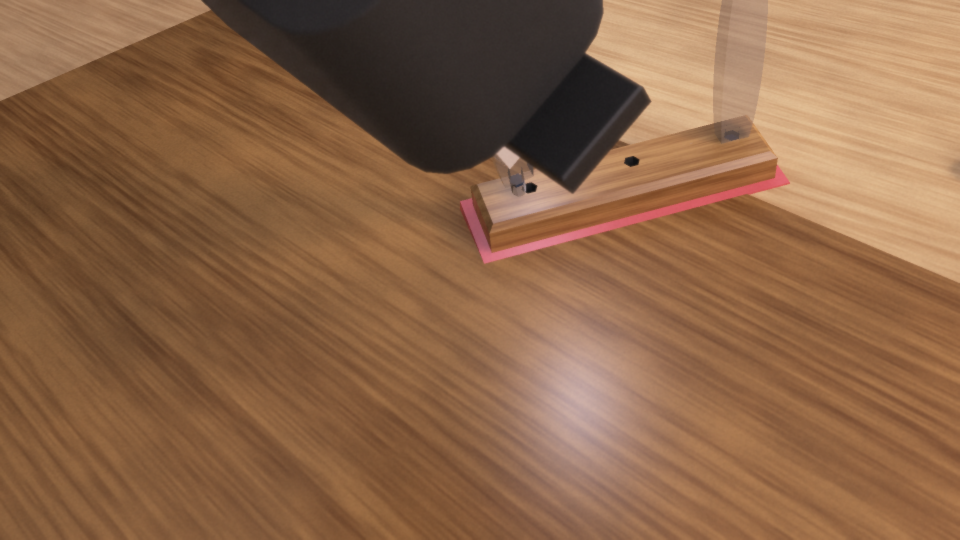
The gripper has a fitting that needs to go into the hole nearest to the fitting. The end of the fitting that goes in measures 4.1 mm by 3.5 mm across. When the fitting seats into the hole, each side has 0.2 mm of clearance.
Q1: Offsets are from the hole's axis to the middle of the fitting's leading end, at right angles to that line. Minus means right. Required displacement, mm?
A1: -3 mm
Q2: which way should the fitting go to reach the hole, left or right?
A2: right
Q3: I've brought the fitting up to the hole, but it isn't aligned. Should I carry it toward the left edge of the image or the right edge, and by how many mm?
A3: The right edge, 3 mm
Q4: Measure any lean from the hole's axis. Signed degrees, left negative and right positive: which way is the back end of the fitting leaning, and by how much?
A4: -4°
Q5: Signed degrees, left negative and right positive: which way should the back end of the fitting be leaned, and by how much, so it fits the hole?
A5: +4°
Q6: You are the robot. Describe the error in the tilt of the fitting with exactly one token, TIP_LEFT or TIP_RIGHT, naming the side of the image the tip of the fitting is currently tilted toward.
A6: TIP_RIGHT
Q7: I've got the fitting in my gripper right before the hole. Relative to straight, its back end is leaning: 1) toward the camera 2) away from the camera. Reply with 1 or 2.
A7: 1
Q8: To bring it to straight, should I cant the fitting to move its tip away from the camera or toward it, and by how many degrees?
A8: Tip toward the camera, 8°
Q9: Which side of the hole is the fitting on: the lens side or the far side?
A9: the lens side
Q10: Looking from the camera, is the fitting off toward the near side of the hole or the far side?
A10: Near side
